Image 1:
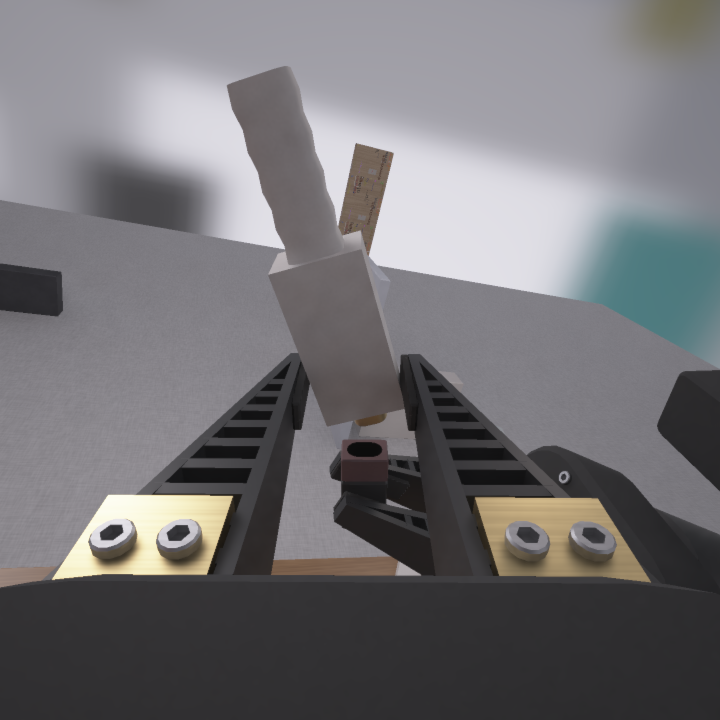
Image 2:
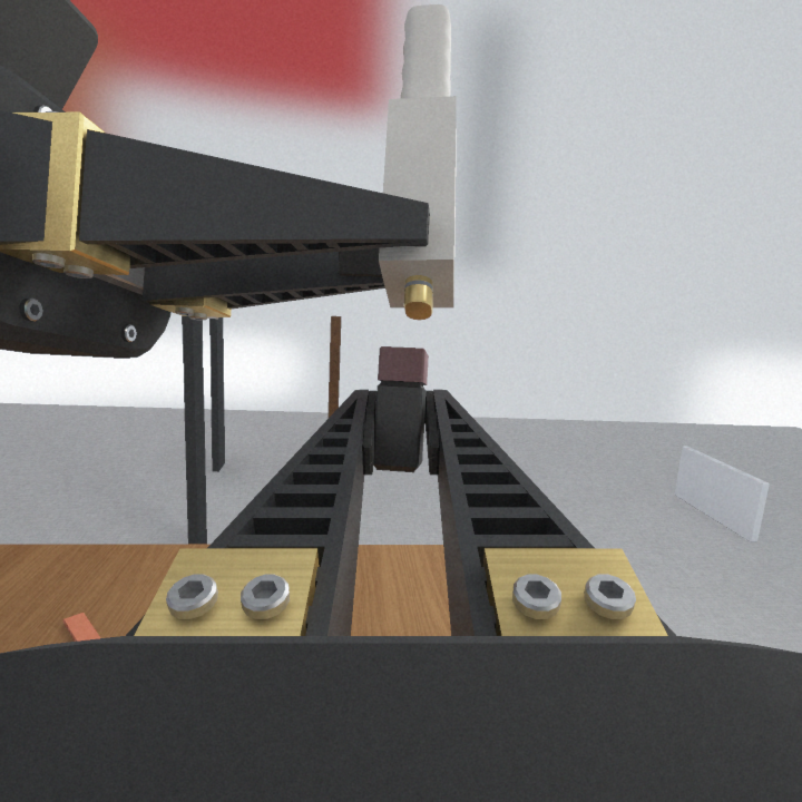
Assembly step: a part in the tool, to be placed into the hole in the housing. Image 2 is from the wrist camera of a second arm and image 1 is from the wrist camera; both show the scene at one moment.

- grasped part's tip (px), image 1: [371, 418]
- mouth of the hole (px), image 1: [364, 449]
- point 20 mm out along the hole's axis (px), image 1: [365, 388]
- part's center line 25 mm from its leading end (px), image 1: [346, 342]
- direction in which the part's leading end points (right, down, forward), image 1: [0.27, 0.84, 0.48]
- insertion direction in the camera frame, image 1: [-0.01, 0.89, 0.45]
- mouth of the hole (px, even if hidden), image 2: [405, 350]
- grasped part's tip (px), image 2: [418, 311]
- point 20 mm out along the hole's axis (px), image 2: [410, 263]
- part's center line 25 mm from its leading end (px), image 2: [421, 216]
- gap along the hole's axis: 8.8 mm
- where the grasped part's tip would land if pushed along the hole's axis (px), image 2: [415, 350]
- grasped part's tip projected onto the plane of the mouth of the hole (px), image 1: [370, 443]

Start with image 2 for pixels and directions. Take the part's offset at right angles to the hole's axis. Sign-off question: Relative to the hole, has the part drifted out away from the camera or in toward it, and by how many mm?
In toward the camera, 2.0 mm

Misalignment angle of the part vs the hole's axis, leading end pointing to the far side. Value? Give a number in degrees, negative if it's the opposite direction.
-16

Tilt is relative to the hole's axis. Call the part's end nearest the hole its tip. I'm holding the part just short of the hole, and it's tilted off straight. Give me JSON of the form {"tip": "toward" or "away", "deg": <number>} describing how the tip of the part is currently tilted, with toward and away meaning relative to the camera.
{"tip": "toward", "deg": 16}

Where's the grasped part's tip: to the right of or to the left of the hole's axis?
right

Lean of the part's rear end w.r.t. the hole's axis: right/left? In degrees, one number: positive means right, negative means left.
-1

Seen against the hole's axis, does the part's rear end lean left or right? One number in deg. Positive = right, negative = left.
-1

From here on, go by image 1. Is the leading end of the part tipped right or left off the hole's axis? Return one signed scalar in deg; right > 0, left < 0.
16
